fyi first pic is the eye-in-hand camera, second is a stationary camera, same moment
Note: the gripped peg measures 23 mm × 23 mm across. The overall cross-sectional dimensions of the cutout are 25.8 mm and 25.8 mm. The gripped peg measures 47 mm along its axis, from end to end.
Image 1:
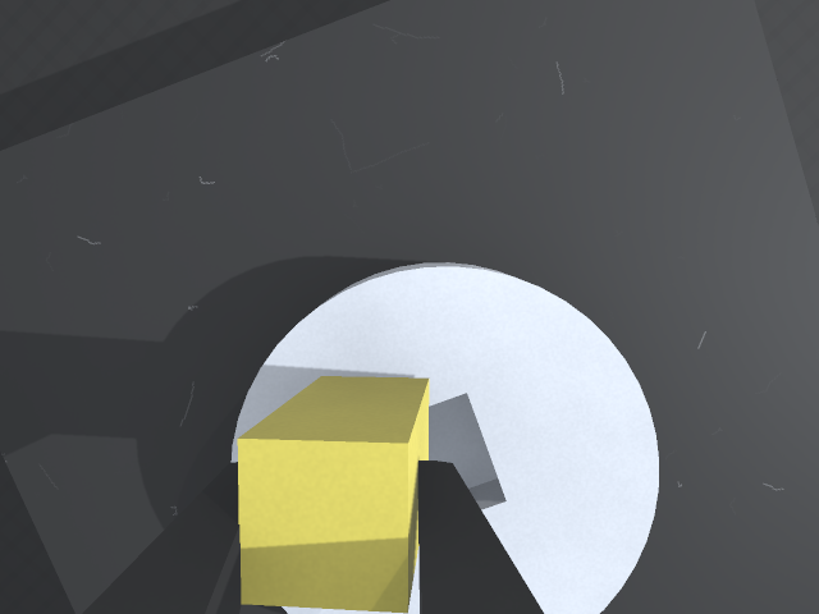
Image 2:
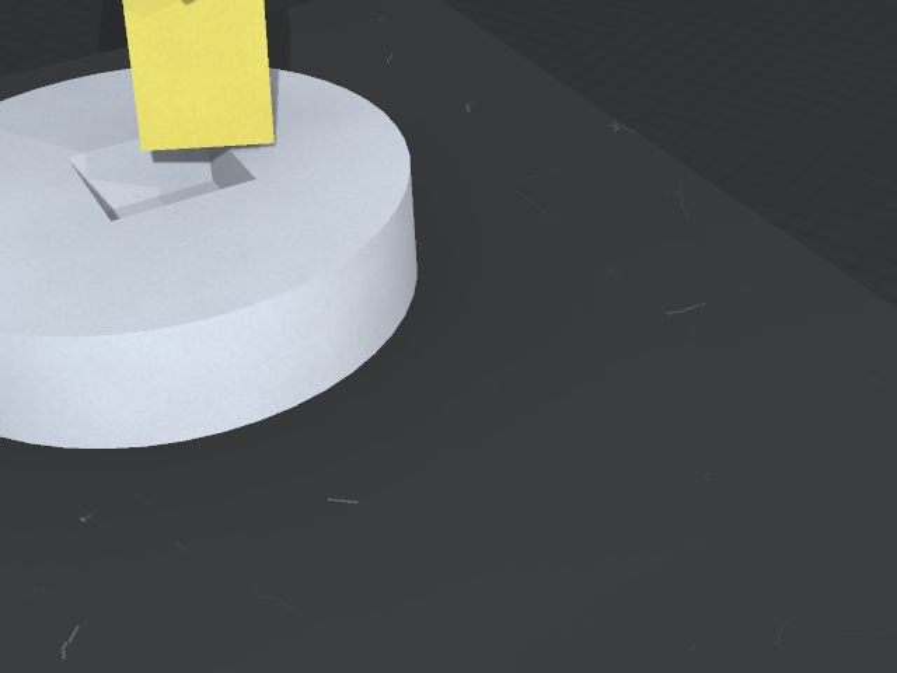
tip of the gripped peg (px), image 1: (374, 430)
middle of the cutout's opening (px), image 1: (430, 467)
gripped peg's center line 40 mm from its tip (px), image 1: (333, 505)
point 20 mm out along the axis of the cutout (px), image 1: (434, 509)
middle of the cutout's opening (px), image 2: (159, 168)
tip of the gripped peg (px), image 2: (208, 123)
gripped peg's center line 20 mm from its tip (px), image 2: (197, 15)
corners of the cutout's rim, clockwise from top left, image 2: (66, 157), (203, 121), (256, 179), (111, 221)
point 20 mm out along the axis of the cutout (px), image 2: (140, 62)
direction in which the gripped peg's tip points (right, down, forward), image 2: [0.00, 0.86, 0.51]
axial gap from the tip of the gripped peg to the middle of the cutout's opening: 1.8 mm
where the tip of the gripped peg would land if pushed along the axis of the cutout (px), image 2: (209, 131)
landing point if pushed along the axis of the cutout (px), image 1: (375, 427)
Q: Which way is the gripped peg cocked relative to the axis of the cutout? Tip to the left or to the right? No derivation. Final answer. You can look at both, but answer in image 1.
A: right
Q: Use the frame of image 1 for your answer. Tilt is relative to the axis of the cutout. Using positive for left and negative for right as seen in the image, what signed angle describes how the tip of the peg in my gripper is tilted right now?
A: -5°
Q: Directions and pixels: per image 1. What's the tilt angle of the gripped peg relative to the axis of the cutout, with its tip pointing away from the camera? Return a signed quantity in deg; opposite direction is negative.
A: 3
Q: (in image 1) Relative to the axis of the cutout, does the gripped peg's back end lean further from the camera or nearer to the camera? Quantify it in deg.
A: nearer, 3 degrees
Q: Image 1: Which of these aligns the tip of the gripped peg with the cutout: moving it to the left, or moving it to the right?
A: right
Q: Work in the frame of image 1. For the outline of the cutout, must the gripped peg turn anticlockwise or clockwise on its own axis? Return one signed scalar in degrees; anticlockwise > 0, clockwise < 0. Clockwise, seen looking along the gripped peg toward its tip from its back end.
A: 20
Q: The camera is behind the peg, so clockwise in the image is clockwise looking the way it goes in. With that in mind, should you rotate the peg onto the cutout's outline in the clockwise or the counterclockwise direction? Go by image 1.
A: Rotate it in the counterclockwise direction.
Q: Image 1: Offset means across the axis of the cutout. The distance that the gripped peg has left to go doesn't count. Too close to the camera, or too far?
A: Too close.
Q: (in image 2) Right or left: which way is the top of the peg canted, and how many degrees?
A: Right, 3 degrees
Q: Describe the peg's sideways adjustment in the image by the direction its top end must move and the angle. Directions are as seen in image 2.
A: Left, 3°
